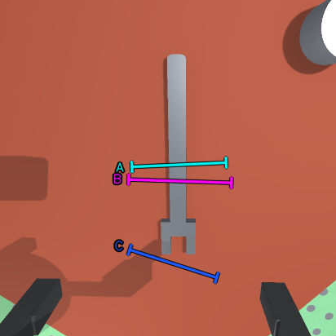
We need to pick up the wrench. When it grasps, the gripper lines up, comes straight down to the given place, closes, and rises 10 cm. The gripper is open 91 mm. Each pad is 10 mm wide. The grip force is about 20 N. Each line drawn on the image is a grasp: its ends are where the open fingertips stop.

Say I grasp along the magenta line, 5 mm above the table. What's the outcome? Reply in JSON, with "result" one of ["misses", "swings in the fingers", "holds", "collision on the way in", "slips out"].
{"result": "holds"}
